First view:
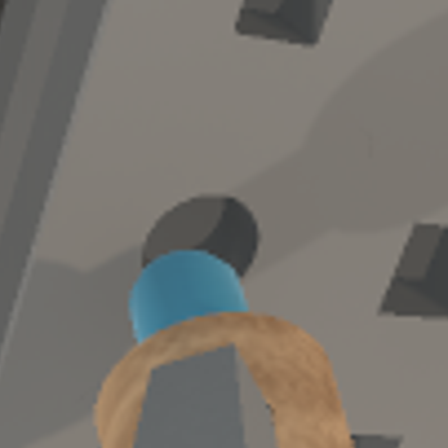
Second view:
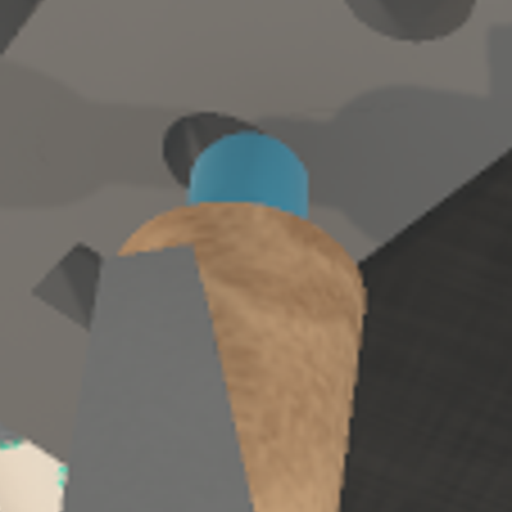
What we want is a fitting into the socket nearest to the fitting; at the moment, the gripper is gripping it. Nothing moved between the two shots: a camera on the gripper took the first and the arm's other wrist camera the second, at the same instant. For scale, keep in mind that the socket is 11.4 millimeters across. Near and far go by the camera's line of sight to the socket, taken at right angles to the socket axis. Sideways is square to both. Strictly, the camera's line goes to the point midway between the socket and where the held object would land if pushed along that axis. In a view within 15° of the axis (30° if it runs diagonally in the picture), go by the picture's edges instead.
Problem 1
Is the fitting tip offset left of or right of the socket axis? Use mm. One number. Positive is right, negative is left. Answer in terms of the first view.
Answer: -3
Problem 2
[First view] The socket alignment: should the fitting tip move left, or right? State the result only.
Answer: right
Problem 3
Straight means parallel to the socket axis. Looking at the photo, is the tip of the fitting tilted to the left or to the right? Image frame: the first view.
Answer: To the right.
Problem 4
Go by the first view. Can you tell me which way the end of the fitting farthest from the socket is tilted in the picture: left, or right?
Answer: Left
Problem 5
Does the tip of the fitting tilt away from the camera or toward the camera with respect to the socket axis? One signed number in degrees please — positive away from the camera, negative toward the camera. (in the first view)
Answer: 0
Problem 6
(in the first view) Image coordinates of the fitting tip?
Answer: (181, 286)
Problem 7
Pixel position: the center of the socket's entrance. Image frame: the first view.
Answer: (200, 250)
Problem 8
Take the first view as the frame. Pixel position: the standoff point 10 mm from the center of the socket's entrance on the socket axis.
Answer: (244, 309)
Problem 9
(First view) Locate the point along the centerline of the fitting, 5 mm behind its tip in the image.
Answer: (192, 323)
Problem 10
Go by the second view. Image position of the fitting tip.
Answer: (250, 169)
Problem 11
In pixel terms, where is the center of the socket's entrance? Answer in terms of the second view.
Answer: (223, 161)
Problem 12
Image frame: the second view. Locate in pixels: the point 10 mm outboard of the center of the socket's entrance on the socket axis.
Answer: (189, 240)
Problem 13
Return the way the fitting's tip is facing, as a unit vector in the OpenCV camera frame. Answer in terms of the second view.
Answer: [0.17, -0.60, 0.78]
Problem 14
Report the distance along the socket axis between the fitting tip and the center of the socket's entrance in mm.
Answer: 2 mm
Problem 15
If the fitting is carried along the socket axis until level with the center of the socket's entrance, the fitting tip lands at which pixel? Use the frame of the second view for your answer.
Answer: (256, 155)
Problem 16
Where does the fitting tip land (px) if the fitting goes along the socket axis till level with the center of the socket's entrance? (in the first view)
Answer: (174, 276)
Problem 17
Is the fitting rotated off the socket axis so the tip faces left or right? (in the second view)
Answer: left
